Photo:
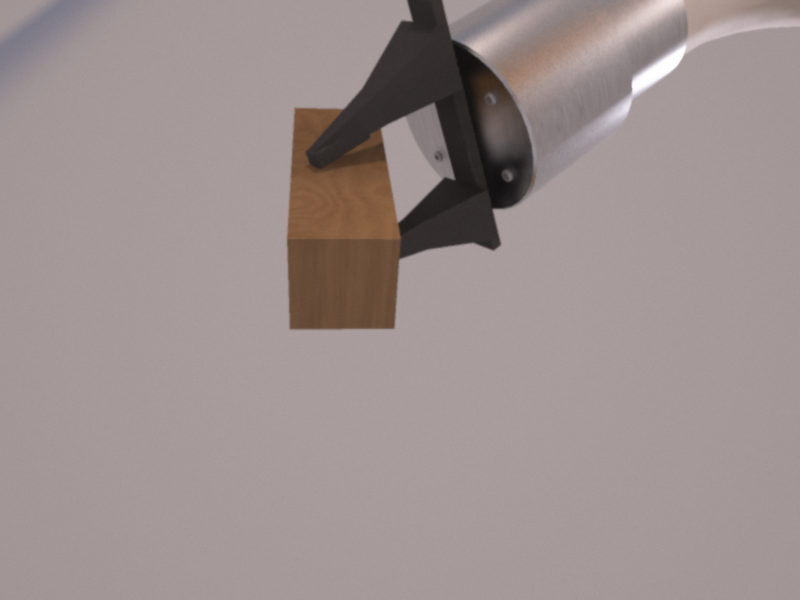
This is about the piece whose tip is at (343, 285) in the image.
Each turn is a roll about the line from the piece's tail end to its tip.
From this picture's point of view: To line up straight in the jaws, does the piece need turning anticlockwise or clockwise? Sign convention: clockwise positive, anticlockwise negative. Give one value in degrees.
-19
